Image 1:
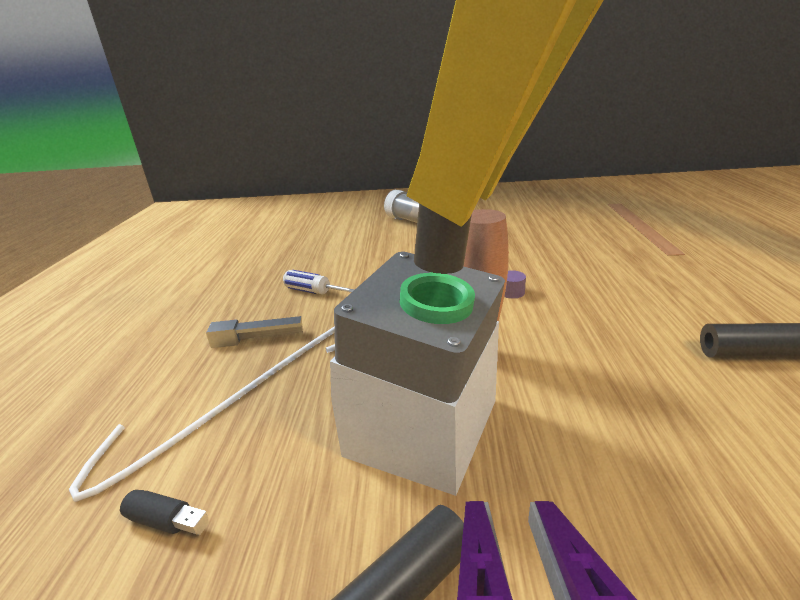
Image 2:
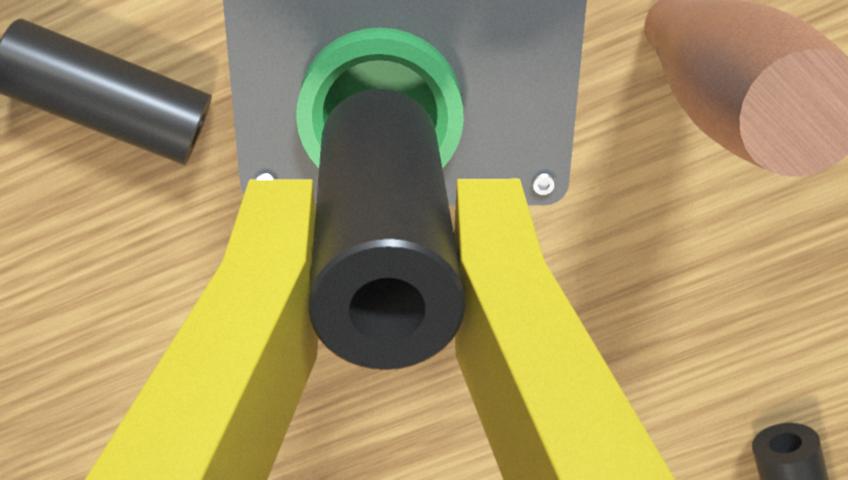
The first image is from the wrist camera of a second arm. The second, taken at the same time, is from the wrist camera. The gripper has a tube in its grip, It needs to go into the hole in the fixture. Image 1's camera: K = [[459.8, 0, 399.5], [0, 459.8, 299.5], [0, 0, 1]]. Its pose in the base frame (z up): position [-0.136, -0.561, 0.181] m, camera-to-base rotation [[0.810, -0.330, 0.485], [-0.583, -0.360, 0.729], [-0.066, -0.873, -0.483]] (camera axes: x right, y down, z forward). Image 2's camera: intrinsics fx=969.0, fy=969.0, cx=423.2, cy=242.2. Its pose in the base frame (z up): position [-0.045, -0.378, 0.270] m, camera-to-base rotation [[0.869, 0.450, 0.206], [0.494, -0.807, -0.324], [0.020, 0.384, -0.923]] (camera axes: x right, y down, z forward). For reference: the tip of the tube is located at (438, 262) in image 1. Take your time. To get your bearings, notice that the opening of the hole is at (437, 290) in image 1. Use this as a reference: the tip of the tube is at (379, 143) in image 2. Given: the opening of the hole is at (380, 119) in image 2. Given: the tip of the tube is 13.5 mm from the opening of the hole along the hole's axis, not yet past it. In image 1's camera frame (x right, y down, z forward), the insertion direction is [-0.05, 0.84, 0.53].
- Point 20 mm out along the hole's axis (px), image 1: (442, 249)
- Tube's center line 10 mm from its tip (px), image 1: (441, 240)
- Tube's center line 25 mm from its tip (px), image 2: (382, 208)
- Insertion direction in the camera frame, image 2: [-0.02, -0.50, 0.86]
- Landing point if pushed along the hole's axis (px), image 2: (380, 114)
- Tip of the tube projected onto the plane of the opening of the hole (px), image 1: (435, 290)
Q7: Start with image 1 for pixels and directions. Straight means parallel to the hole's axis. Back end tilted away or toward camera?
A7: away
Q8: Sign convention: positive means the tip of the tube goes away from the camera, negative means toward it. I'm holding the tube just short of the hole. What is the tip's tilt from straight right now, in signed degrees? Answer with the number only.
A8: -2
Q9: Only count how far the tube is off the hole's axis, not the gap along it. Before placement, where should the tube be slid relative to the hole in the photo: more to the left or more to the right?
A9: It should be slid more to the right.
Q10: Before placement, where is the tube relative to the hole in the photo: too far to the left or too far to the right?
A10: It's too far to the left.
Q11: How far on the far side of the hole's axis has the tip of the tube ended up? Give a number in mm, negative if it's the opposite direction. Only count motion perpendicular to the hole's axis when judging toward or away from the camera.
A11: 0.4
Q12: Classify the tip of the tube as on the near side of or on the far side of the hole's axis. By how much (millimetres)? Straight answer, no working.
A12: Far side, 0.4 mm
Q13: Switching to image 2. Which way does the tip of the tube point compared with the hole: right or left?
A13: Left
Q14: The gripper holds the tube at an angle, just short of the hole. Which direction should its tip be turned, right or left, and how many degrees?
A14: Right, 2 degrees
